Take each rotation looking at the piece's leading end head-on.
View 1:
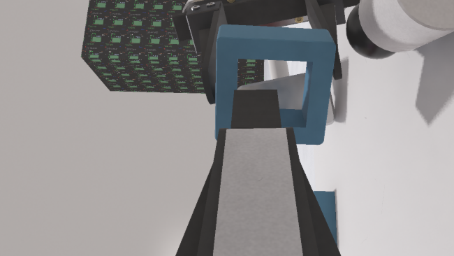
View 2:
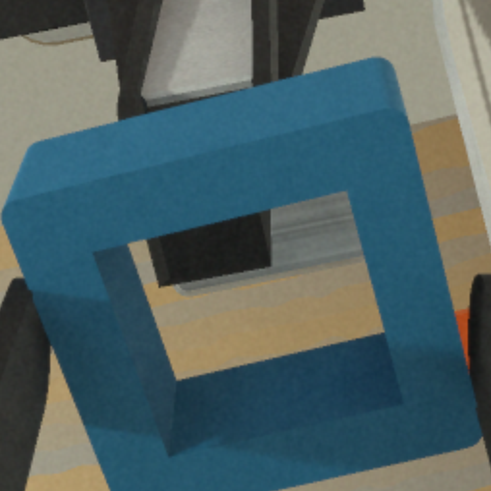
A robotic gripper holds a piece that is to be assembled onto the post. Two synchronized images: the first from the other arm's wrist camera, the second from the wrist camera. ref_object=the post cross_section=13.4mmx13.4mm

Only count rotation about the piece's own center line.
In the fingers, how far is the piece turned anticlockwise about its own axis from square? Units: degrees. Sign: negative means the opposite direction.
-15
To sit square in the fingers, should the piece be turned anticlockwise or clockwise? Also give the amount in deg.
15° anticlockwise
